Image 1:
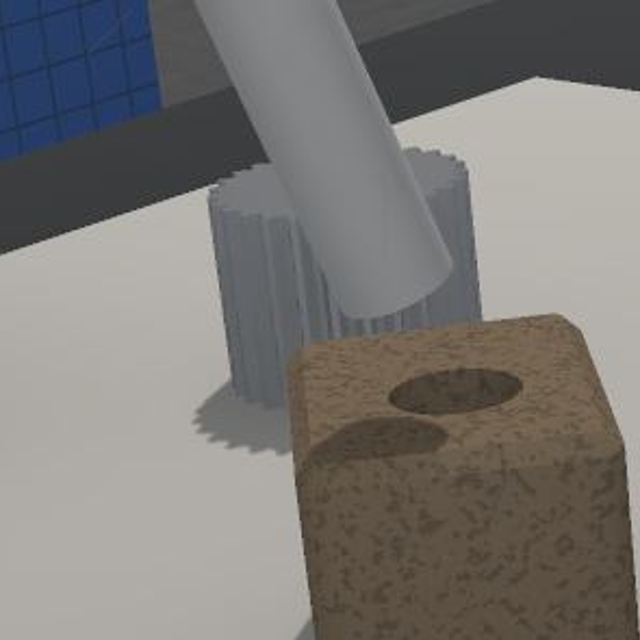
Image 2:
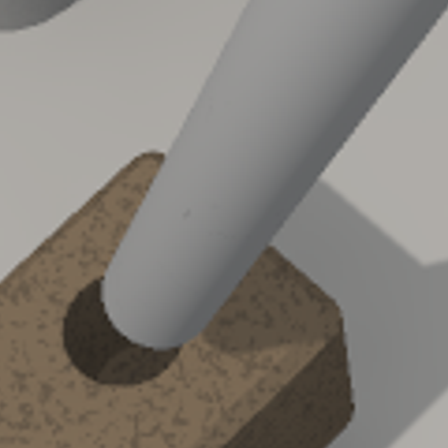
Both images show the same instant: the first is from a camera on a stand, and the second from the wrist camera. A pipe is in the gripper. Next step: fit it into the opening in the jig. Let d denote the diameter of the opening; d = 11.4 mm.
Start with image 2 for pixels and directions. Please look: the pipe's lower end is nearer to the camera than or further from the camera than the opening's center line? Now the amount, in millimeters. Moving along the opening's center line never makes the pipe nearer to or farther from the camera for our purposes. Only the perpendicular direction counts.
nearer, 2.4 mm

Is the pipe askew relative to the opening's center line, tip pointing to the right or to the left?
left

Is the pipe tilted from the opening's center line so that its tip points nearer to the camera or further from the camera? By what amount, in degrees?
further, 13 degrees

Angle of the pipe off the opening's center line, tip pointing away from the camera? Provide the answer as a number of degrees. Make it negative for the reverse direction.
+13
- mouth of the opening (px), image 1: (455, 391)
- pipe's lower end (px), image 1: (396, 285)
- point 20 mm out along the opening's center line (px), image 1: (431, 159)
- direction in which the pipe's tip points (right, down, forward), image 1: [0.38, 0.79, 0.49]
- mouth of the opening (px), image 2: (124, 328)
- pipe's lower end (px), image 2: (159, 292)
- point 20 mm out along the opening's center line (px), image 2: (91, 237)
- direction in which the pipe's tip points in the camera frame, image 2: [-0.18, 0.26, 0.95]
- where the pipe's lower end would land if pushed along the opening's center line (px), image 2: (173, 337)
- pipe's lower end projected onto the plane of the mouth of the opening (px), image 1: (410, 406)

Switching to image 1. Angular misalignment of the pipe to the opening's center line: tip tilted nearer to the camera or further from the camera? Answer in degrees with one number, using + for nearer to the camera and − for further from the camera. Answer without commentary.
-6

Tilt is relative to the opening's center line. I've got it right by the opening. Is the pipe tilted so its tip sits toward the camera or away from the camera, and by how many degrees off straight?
Tip away from the camera, 6°

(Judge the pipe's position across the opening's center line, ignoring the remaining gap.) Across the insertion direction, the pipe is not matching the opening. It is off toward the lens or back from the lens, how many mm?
Toward the lens, 2.6 mm.

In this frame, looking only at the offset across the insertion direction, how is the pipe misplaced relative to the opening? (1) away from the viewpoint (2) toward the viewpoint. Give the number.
2
